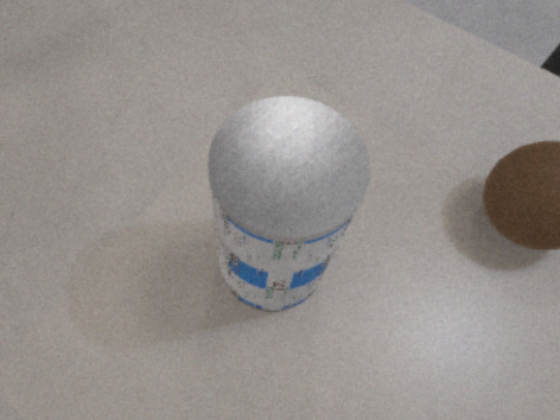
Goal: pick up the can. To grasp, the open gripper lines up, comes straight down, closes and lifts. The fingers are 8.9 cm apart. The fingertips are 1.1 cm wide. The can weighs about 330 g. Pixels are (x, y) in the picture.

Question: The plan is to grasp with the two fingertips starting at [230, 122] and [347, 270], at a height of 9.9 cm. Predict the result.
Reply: It's held firmly, and lifts cleanly.
